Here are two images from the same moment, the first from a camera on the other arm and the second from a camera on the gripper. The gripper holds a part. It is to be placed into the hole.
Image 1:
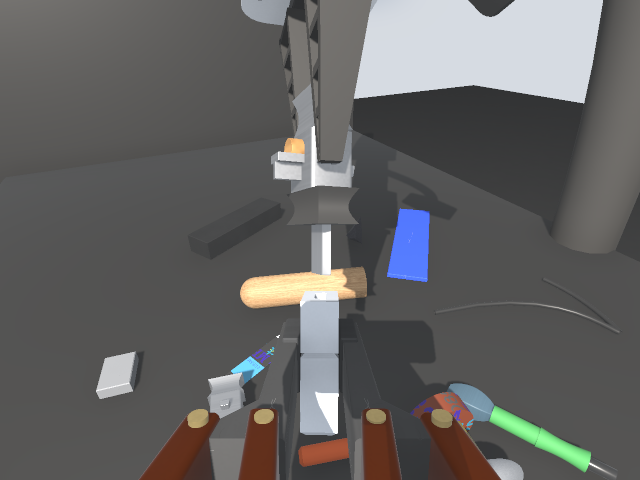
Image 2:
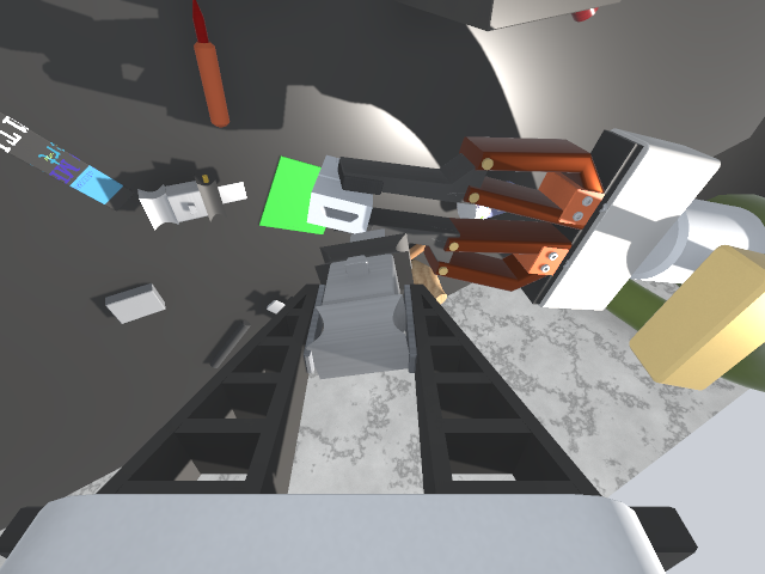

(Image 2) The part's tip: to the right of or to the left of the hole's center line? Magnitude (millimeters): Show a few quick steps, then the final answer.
Tip at [368, 234], hole at [339, 215]
Gap along the axis ≈ 9.7 mm
Pushed straight in, it lands at [369, 222]
Its miss has a component of 30.7 px to the right
Scale that way ≈ 2.51 px/mm
Offset = 30.7 / 2.51 = 12.2 mm
Answer: Right, 12.2 mm
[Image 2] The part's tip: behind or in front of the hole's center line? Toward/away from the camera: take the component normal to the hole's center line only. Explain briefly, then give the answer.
Image 2: tip at [368, 234], hole at [339, 215]
Image 1: tip at [319, 273], hole at [320, 295]
Let g be the gap along the axis, d the offset away from image 2's camera, and s the offset to the right in image 2
s ≈ 12.2 mm
In image 2 it looks 4.4 mm out along the axis: 0.45 g + 0.89 d - 0.08 s = 4.4
In image 1 it looks 7.6 mm out along the axis: 0.99 g - 0.01 d - 0.17 s = 7.6
Solving: g = 9.8 mm, d = 1.1 mm
Answer: Behind
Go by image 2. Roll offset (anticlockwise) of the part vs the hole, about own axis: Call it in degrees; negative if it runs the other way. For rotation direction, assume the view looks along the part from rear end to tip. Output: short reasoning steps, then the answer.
Across its tip, its midline runs from [352, 236] to [384, 231]
Matched to the hole, that would run from [352, 230] to [383, 237]
So it's rolled about 26° anticlockwise
Answer: 26
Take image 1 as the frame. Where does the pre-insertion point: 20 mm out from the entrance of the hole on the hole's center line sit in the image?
[320, 242]
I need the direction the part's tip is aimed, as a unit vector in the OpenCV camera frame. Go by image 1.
[-0.01, 1.00, 0.02]
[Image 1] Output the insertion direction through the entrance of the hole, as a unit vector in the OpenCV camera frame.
[-0.01, 1.00, 0.02]
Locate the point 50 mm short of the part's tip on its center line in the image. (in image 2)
[362, 324]
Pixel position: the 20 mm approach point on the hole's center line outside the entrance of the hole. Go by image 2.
[333, 240]
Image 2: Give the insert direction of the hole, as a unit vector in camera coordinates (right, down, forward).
[0.00, -0.61, 0.80]
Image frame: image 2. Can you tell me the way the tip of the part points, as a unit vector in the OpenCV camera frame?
[0.00, -0.61, 0.80]
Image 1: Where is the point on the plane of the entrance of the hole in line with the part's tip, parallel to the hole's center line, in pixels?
[319, 301]
